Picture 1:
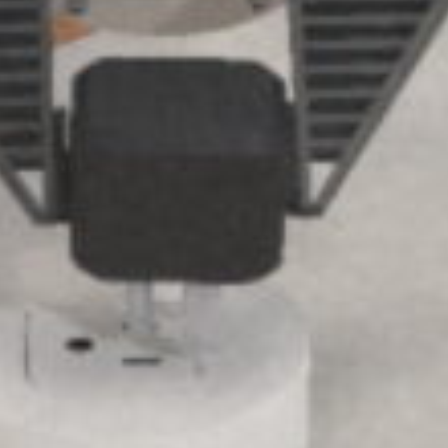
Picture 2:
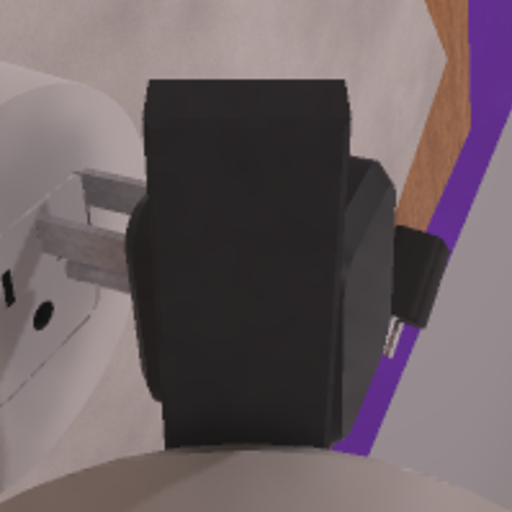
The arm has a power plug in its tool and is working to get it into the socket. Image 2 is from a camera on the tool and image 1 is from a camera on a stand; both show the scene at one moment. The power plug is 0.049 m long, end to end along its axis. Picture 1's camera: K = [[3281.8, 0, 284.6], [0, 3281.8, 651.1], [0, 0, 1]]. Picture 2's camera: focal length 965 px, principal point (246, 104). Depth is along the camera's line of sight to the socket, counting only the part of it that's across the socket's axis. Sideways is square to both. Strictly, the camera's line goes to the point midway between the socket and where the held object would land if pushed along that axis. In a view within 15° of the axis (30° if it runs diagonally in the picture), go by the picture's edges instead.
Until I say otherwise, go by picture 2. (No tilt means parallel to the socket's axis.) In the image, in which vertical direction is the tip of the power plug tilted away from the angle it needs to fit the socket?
Down

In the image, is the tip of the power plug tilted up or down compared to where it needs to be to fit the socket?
down

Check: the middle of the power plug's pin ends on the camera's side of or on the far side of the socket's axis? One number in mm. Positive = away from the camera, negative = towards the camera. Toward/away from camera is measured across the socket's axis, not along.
-6.0

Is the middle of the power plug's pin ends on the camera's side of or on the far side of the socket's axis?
camera's side

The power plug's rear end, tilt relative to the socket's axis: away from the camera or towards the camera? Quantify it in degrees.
away, 2°

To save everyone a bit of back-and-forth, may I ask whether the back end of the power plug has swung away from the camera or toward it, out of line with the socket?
Away

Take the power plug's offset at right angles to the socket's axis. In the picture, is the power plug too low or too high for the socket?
It's too high in the picture.

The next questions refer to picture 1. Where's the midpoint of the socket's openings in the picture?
(112, 344)

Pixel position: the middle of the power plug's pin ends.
(171, 330)

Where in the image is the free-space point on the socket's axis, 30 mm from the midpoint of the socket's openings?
(109, 196)

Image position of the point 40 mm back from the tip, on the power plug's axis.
(178, 141)

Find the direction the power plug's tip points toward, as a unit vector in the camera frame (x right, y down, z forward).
[-0.05, 0.75, 0.66]

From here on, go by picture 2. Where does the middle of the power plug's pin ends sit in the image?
(66, 234)

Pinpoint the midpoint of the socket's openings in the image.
(38, 288)

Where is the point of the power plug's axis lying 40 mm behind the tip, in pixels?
(306, 294)

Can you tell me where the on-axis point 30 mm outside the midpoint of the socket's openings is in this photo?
(196, 352)

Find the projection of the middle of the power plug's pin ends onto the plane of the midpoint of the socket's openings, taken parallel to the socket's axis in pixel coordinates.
(43, 226)

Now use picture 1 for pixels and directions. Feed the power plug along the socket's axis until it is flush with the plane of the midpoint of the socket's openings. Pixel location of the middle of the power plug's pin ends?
(171, 352)
